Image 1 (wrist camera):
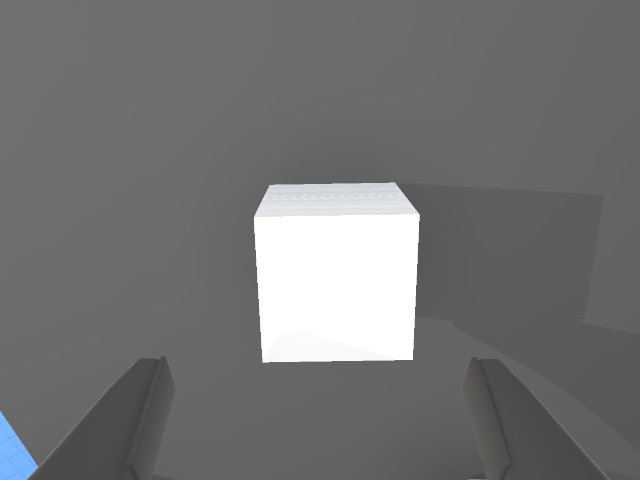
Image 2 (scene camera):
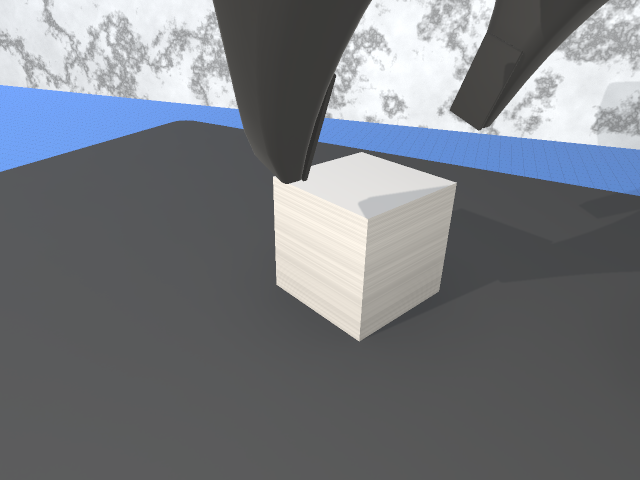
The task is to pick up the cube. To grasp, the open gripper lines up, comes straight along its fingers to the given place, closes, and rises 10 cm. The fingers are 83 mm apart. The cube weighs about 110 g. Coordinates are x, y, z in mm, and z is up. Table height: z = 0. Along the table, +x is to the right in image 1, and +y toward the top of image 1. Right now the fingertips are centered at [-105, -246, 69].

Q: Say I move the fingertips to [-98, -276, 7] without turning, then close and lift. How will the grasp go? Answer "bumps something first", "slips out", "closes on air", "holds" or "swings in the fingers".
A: closes on air

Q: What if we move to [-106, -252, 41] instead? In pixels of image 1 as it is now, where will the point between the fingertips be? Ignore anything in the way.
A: [314, 340]

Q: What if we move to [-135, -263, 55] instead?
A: [225, 393]
